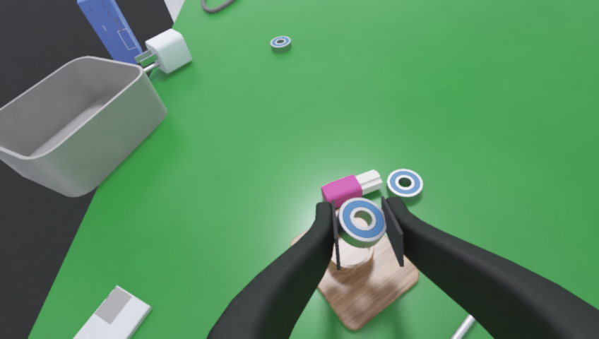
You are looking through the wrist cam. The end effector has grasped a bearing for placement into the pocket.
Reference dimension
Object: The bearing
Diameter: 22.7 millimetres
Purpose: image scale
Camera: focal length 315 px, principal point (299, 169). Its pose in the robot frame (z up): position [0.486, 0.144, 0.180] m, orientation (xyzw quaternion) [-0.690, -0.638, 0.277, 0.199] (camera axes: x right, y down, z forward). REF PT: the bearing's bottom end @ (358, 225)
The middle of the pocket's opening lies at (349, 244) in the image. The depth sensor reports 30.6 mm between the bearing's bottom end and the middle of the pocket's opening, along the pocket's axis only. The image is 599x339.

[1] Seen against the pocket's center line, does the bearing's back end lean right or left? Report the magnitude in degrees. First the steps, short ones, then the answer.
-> Leading end at (358, 225)
10 mm back along its center line: (365, 215)
If it were straight, that would be at (359, 214)
The difference has a component of 5.7 px right
At about 2.28 px/mm, that's 5.7 / 2.28 = 2.5 mm
Its back end leans asin(2.5 / 10) = 14° that way, so its leading end points left
Answer: Right, 14°
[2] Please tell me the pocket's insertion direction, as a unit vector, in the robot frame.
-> [0.00, 0.00, -1.00]
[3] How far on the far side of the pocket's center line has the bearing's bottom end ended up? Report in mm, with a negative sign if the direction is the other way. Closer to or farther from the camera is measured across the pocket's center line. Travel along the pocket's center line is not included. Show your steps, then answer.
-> Leading end at (358, 225), pocket at (349, 244)
Gap along the axis ≈ 30.6 mm
Pushed straight in, it lands at (358, 253)
Its miss has a component of 8.1 px to the near side
Scale that way ≈ 1.69 px/mm
Offset = 8.1 / 1.69 = 4.8 mm
Answer: -4.8
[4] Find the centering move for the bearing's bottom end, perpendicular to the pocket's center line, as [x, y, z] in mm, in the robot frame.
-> [-5.5, -4.1, 0.0]
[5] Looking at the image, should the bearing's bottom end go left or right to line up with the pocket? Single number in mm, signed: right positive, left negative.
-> -4.8
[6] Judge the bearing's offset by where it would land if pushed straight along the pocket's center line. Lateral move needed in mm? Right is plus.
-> -4.8 mm
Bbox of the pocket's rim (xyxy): [328, 226, 370, 264]
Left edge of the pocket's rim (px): (328, 243)
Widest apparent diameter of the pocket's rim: 42 px
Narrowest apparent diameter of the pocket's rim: 38 px
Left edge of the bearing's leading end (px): (335, 221)
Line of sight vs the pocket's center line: 26°
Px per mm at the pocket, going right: 1.8
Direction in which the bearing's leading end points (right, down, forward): [-0.12, 0.61, 0.78]
